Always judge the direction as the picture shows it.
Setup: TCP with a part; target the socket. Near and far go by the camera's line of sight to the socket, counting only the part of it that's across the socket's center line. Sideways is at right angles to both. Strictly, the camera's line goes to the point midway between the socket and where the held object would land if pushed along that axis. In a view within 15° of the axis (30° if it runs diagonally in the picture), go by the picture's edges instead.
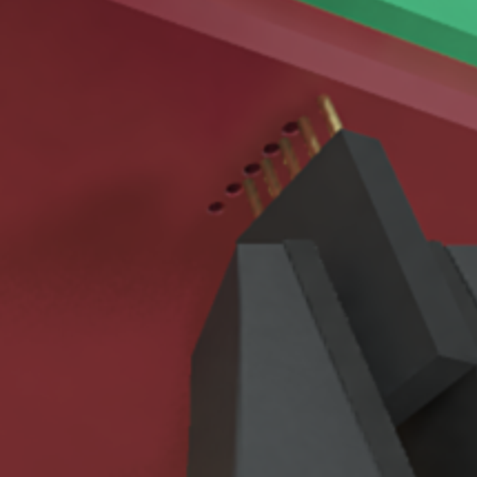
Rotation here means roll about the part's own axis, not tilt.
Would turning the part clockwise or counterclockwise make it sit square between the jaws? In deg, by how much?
Counterclockwise, 18°
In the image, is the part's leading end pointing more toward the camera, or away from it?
Away
